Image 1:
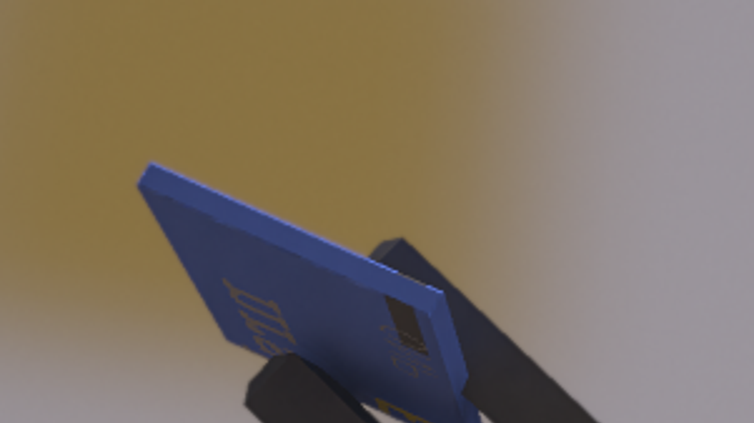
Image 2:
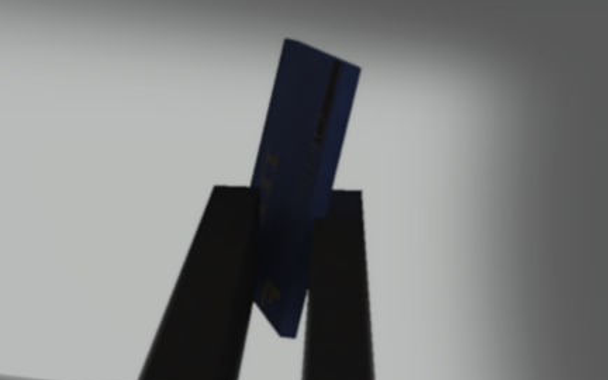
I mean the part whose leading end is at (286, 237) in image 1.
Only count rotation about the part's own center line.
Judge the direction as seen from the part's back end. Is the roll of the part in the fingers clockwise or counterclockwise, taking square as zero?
Clockwise

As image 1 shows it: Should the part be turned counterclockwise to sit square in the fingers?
No
